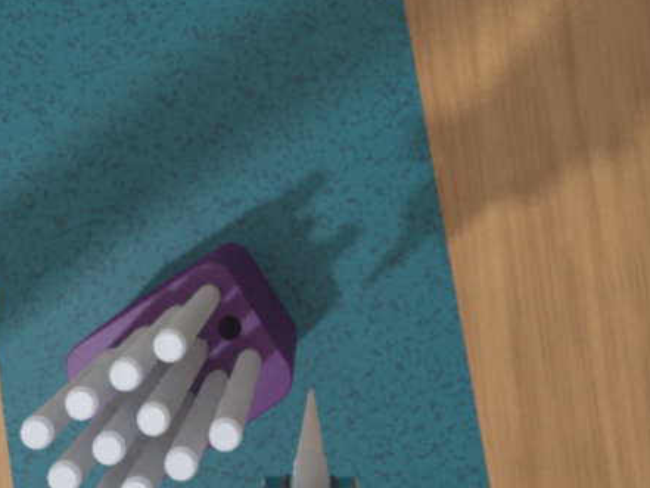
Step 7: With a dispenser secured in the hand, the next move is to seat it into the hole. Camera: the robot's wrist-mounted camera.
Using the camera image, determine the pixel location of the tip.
(311, 391)

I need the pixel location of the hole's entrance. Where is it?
(229, 328)

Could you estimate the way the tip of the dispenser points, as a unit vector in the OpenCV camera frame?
[0.00, 0.04, 1.00]

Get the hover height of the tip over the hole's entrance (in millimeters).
9 mm

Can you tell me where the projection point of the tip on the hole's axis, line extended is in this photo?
(225, 336)

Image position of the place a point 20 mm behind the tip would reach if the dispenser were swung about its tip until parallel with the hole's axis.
(311, 422)

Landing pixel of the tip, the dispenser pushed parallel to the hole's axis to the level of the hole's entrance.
(311, 379)

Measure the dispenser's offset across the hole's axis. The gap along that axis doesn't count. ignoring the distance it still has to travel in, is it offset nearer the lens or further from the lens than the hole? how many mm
further from the lens, 12 mm

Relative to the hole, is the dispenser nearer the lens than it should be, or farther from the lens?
Farther

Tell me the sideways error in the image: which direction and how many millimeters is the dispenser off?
Right, 36 mm

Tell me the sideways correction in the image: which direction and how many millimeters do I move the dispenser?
Left, 36 mm

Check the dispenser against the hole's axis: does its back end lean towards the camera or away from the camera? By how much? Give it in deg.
0°

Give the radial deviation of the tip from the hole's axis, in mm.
38 mm
